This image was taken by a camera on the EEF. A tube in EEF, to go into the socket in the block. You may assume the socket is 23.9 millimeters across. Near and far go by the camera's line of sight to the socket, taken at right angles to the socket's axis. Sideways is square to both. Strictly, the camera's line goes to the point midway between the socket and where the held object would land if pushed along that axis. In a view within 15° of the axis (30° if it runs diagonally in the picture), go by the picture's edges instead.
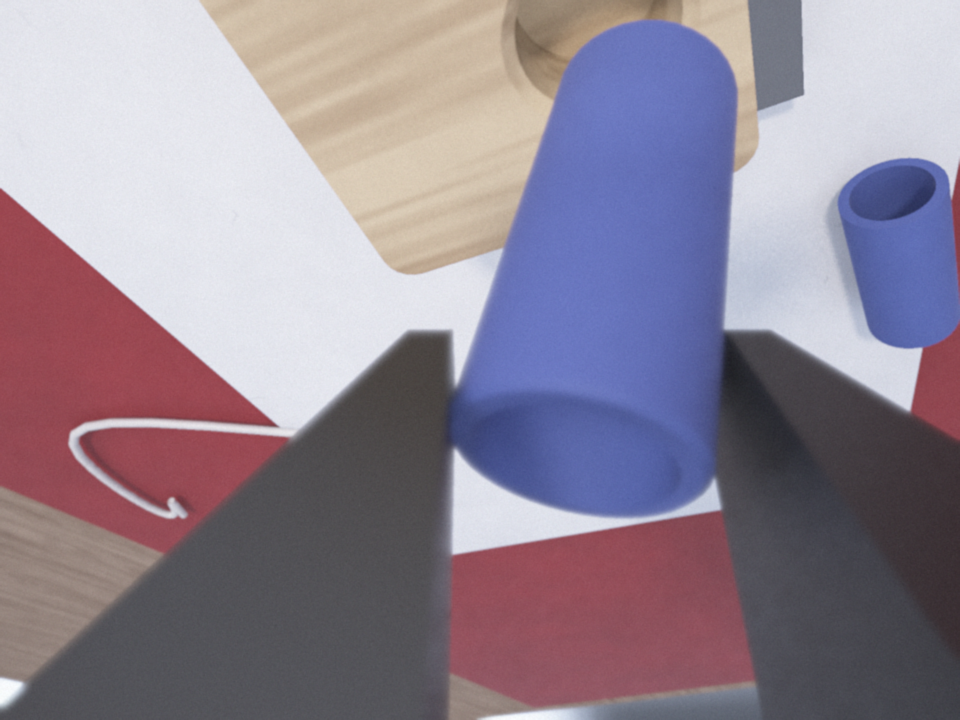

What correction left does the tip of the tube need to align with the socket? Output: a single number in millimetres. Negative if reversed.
+2.9
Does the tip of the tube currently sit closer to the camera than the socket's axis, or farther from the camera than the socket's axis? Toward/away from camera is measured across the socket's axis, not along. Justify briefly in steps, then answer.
Tip at (643, 108), socket at (599, 36)
Gap along the axis ≈ 12.7 mm
Pushed straight in, it lands at (629, 63)
Its miss has a component of 37.5 px farther from the camera
Scale that way ≈ 6.66 px/mm
Offset = 37.5 / 6.66 = 5.6 mm
Answer: Farther
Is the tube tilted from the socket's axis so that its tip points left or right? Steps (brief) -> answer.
Tip at (643, 108)
50 mm back along its center line: (578, 428)
If it were straight, that would be at (742, 419)
The difference has a component of 159.1 px left
At about 11.8 px/mm, that's 159.1 / 11.8 = 13.5 mm
Its rear end leans asin(13.5 / 50) = 16° that way, so its tip points right
Answer: Right
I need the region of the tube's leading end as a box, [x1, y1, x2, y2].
[557, 20, 738, 180]
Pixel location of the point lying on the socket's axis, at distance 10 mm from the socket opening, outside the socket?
(608, 70)
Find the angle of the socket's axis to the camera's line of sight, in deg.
25
